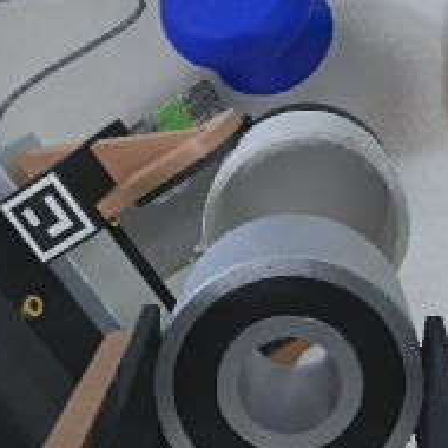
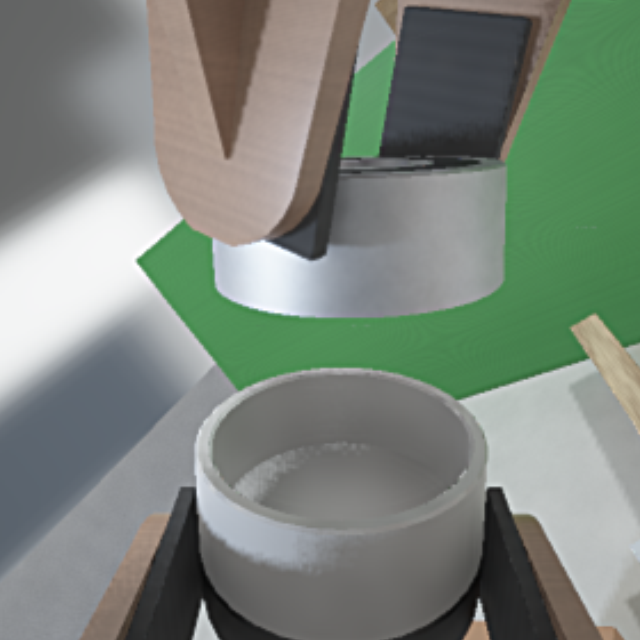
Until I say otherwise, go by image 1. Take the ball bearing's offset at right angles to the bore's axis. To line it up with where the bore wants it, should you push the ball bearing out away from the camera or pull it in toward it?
Pull in
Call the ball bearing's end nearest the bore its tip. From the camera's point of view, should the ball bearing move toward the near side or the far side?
Toward the near side.
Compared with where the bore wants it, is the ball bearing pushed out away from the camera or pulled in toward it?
Pushed out
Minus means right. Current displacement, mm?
2 mm
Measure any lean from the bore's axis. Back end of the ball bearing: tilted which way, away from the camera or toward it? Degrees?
Toward the camera, 2°
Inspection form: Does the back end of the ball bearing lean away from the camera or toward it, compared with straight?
The back end leans 2° toward the camera.
